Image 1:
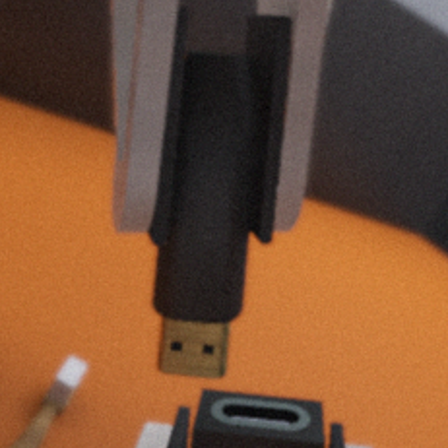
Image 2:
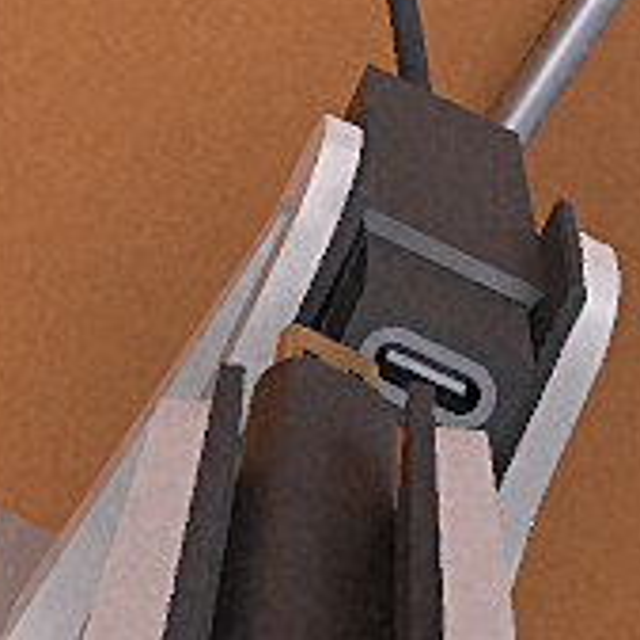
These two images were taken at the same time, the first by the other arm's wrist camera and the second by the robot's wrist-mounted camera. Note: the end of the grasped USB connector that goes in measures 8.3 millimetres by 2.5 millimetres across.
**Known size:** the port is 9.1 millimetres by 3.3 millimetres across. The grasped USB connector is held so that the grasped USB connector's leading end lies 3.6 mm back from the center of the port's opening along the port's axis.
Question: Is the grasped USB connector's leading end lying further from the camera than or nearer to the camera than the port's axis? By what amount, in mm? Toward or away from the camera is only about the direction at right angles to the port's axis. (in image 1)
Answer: 0.8 mm further
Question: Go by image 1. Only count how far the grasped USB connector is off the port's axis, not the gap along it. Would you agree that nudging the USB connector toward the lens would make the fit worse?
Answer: No
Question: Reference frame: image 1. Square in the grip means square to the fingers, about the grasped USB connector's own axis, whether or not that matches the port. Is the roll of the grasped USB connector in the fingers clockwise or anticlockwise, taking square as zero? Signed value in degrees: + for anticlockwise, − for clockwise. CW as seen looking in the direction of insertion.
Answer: -20
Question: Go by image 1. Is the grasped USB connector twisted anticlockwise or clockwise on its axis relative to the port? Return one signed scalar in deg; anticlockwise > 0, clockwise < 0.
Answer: 0
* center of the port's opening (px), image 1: (260, 414)
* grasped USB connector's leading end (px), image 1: (191, 372)
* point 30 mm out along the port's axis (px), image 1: (284, 150)
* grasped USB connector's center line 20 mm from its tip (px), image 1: (207, 197)
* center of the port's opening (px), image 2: (426, 378)
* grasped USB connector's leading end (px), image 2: (328, 354)
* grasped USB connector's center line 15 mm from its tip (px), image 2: (316, 491)
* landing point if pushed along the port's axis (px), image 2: (331, 327)
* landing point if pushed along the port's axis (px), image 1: (188, 404)
